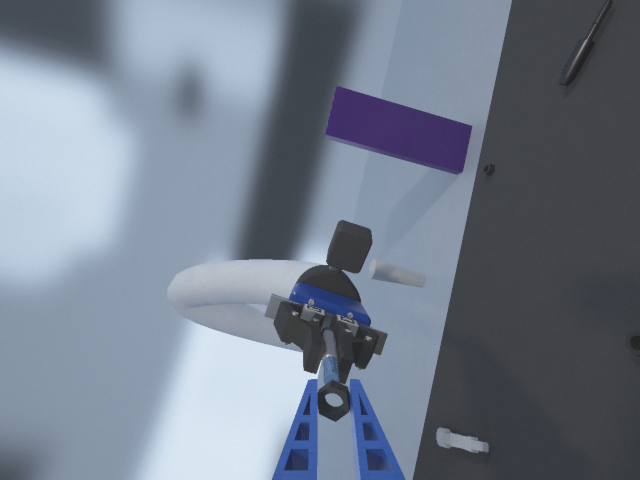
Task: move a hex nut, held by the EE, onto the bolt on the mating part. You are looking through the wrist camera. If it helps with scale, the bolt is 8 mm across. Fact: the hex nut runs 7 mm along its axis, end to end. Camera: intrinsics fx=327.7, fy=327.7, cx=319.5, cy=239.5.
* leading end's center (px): (334, 396)
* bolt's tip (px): (331, 380)
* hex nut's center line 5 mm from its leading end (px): (333, 401)
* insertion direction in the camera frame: [0.00, -0.01, 1.00]
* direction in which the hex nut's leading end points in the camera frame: [0.18, 0.02, 0.98]
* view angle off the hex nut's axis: 25 degrees
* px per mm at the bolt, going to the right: 2.1
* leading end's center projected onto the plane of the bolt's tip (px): (333, 378)
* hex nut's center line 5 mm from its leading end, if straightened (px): (335, 402)
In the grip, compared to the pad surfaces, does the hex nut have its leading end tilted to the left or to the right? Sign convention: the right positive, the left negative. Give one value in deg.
10
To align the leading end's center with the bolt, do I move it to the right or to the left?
left
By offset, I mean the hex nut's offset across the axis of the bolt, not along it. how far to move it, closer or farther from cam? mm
farther, 1 mm
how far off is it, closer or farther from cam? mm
closer, 1 mm
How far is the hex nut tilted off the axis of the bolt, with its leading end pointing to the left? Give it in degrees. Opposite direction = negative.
-10
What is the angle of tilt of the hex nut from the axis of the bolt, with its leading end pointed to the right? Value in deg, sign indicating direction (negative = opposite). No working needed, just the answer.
10
